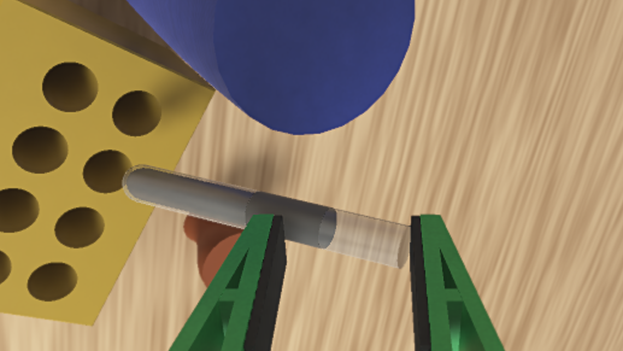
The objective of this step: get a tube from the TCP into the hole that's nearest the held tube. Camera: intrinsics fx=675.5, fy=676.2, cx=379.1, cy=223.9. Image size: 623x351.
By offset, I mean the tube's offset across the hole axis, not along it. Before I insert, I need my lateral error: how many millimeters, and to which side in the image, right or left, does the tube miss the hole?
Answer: 1.3 mm, right
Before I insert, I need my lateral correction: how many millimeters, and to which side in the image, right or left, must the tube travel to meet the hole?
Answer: 1.3 mm, left
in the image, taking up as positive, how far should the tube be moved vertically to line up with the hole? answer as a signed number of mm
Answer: -5.1 mm
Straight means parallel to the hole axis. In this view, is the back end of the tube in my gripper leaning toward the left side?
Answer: No
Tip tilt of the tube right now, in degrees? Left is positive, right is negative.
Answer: +34°
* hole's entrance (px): (108, 171)
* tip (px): (127, 179)
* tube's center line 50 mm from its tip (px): (322, 227)
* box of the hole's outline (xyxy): [82, 149, 132, 193]
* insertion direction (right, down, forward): [-0.55, -0.47, 0.69]
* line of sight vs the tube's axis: 51 deg
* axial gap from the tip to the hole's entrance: 15.7 mm
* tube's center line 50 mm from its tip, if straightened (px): (209, 299)
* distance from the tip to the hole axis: 5.2 mm
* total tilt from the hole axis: 34 deg
